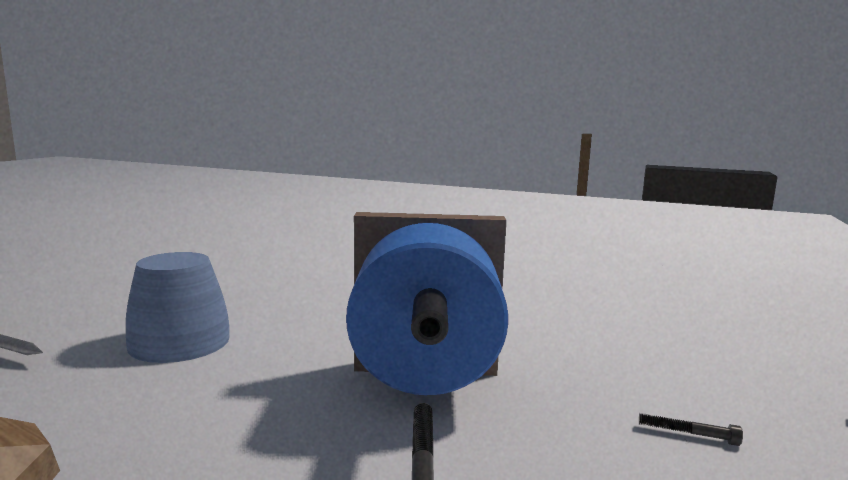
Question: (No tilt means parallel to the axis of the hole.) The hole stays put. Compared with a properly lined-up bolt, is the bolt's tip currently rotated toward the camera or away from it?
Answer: The tip is rotated 2° toward the camera.
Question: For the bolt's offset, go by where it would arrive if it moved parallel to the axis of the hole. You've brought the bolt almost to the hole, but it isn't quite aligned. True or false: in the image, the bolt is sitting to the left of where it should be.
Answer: True
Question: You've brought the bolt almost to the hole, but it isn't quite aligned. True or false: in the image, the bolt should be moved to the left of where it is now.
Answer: False
